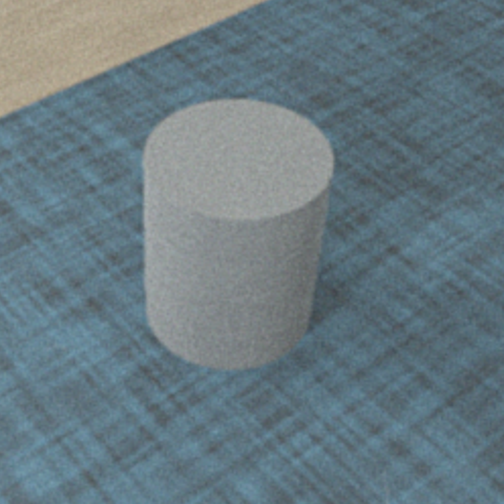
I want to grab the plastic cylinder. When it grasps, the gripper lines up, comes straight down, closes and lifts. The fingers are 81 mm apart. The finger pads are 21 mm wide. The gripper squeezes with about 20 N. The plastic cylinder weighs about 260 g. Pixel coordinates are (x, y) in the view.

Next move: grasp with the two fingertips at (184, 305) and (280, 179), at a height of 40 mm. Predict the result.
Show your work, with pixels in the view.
Way in: clear.
The fingers overlap it by 40 mm from their tips.
Width at the pads: 67 mm
Once gripped, the pads press on it head-on.
Weight: about 260 g
Center of mass: (232, 236), 1 mm horizontally from the middle of where it's gripped
The pads can hold that.
Answer: It's held firmly, and lifts cleanly.
